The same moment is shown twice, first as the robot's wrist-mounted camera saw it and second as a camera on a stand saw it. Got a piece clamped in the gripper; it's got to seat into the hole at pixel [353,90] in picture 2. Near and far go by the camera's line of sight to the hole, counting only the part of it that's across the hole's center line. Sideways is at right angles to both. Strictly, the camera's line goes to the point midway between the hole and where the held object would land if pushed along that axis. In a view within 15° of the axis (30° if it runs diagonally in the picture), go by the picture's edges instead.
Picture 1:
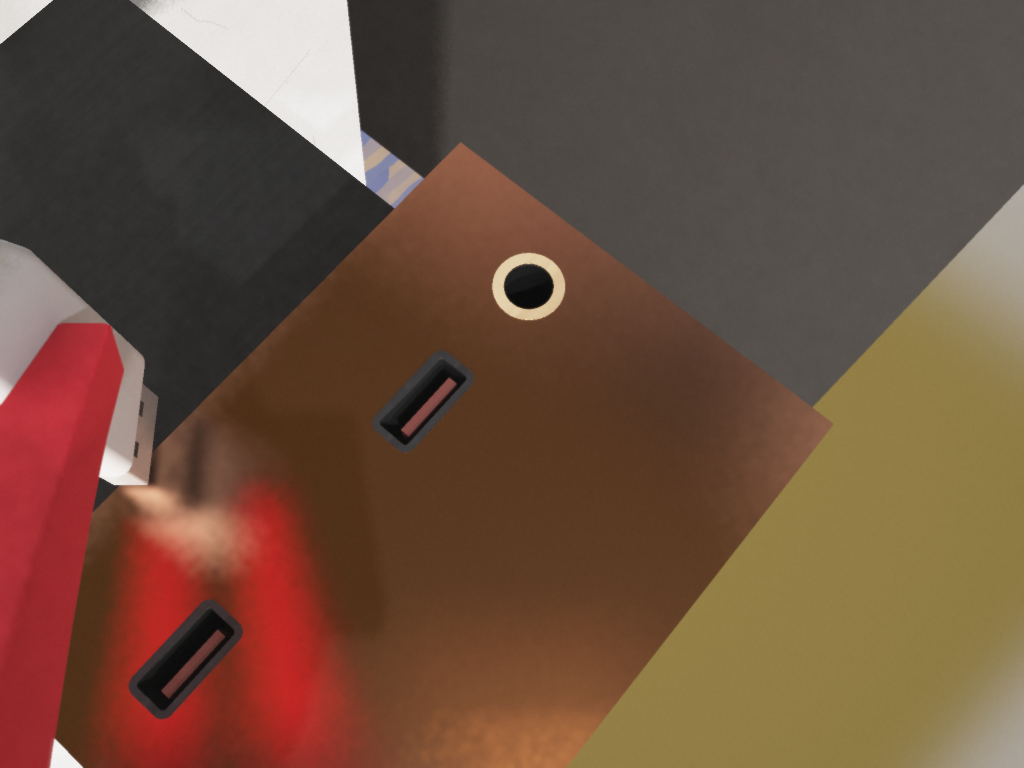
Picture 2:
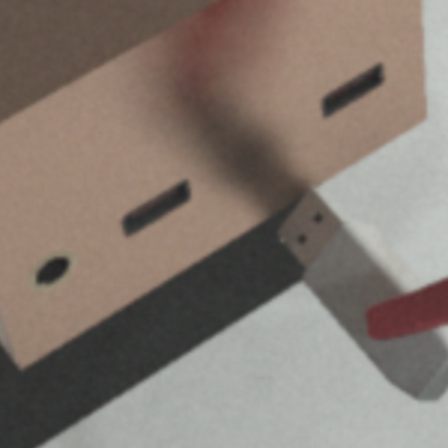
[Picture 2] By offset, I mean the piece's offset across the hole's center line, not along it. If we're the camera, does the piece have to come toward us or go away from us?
toward us
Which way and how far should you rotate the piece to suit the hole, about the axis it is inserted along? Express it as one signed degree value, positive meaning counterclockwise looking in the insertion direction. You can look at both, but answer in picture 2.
-40.3°
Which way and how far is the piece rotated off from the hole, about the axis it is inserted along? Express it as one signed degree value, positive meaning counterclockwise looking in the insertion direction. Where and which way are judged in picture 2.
+40.3°
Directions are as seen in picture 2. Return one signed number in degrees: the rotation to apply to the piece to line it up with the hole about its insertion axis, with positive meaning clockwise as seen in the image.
40.3
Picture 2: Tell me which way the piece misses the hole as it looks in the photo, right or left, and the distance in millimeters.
Left, 22.8 millimeters
